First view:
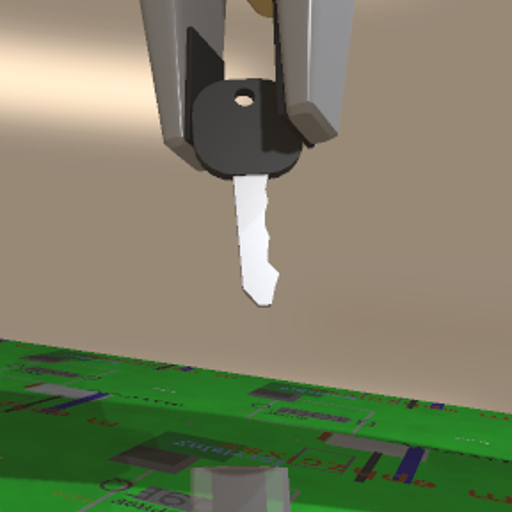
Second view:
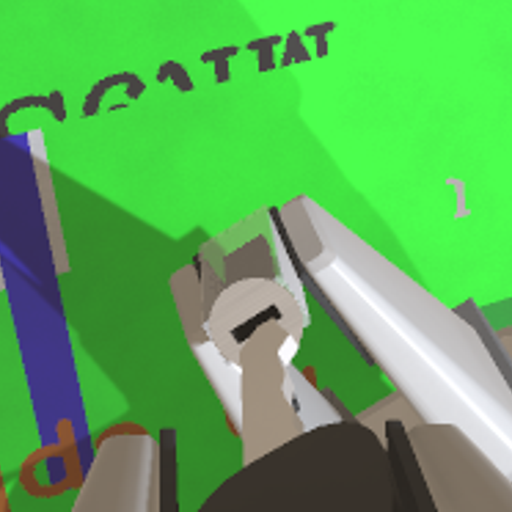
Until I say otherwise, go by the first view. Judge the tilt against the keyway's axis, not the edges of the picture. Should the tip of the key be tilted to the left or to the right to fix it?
The tip should be tilted to the left.
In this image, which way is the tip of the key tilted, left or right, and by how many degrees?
Right, 2 degrees
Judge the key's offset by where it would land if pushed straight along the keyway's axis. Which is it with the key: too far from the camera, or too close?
Too far from the camera, 11.0 mm.
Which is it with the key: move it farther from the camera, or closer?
Move it closer to the camera, 11.0 mm.
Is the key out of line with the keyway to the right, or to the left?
right
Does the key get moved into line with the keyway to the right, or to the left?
left
